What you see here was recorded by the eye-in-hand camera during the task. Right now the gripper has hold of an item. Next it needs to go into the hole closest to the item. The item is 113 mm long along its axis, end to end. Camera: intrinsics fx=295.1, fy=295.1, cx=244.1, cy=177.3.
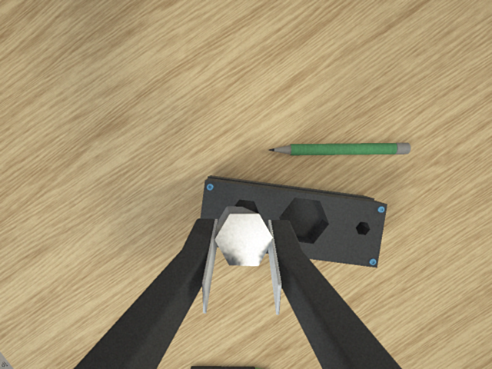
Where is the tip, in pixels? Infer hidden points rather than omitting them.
(234, 219)

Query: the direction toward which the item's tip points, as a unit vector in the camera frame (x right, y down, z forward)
[-0.07, 0.07, 0.99]

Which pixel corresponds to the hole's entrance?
(245, 213)

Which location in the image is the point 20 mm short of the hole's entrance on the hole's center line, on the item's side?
(245, 217)

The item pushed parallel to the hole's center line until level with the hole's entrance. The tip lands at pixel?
(235, 211)

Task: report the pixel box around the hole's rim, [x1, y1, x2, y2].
[231, 199, 259, 226]

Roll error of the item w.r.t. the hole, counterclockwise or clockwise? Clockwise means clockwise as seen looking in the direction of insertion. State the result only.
counterclockwise

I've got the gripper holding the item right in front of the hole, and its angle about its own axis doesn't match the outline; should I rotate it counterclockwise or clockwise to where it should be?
Rotate it 6° clockwise.

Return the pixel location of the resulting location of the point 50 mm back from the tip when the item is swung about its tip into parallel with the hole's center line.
(231, 235)

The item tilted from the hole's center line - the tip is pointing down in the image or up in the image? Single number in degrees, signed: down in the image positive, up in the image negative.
7

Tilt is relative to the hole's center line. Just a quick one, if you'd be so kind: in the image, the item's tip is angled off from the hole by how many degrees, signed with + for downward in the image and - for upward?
+7°

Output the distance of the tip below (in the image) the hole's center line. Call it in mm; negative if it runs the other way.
-1.7

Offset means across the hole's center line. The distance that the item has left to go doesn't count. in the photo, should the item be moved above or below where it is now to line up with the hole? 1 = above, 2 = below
2

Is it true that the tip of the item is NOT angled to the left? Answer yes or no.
no

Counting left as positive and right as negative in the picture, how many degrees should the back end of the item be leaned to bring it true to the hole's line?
4°

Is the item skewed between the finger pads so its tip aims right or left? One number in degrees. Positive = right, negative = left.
-4
